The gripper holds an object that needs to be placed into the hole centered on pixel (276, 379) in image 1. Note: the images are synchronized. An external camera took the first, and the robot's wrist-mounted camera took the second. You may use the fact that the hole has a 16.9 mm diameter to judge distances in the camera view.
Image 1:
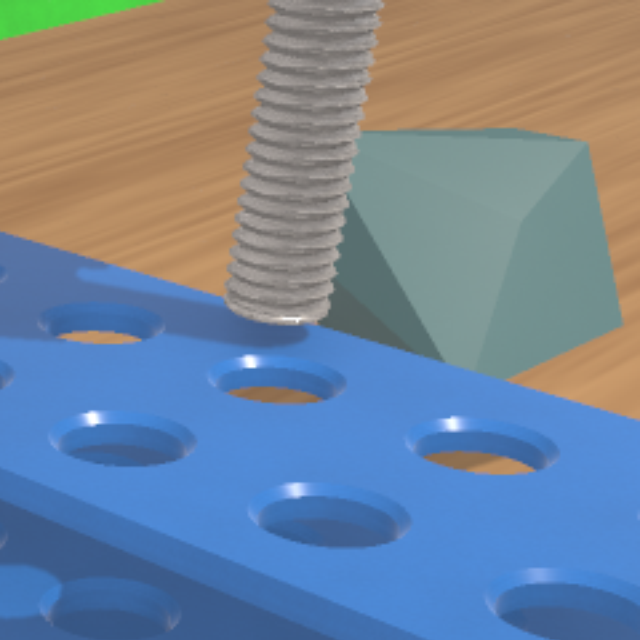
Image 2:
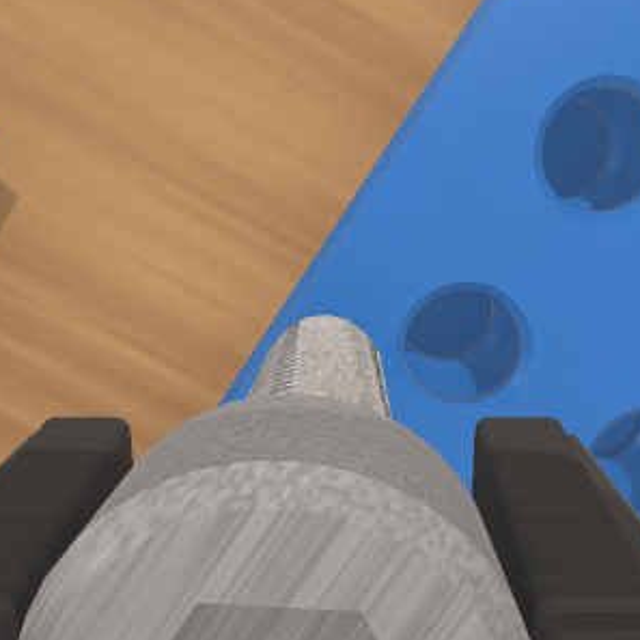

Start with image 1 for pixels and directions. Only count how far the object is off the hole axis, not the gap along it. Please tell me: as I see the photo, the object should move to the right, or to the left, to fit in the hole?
To the right
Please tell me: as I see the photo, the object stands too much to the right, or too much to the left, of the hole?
Too much to the left
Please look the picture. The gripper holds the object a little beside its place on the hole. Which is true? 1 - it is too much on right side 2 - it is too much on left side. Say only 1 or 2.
2
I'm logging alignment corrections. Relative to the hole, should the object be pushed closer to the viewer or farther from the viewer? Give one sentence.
It should be pushed closer to the viewer.
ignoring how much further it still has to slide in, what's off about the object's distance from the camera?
it's too far
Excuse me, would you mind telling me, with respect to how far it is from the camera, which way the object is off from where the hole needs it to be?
Too far from the camera
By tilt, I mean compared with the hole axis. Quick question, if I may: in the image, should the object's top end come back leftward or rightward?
It should come back 3° leftward.
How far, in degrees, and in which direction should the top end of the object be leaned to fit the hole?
3° to the left
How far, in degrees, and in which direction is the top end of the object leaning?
3° to the right
